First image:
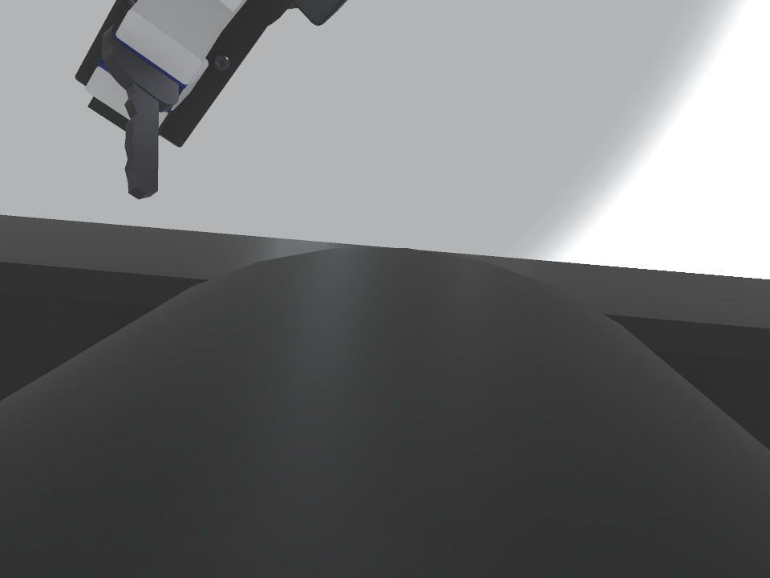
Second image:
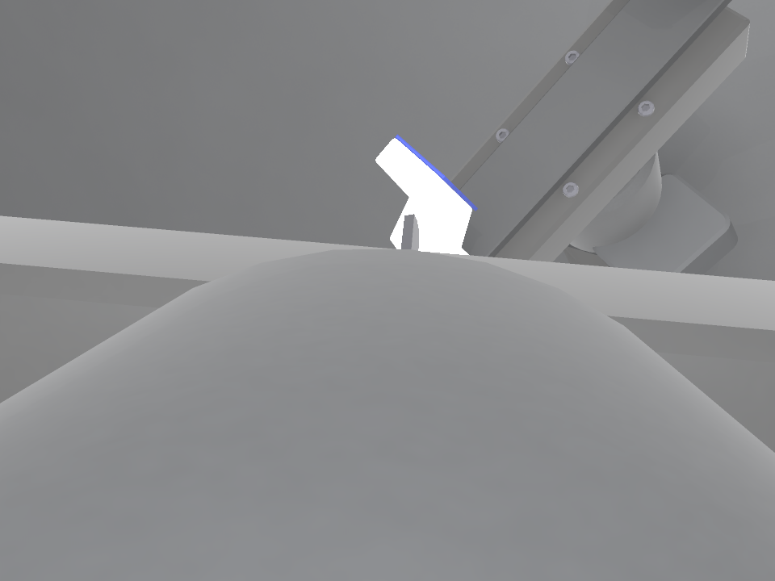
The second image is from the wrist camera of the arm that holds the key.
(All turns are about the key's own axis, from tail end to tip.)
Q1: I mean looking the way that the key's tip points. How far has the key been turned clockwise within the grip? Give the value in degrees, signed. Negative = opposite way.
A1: -15.6
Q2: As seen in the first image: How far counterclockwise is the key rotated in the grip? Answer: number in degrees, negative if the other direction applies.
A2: -15.6
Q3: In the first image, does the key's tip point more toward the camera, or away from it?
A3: toward
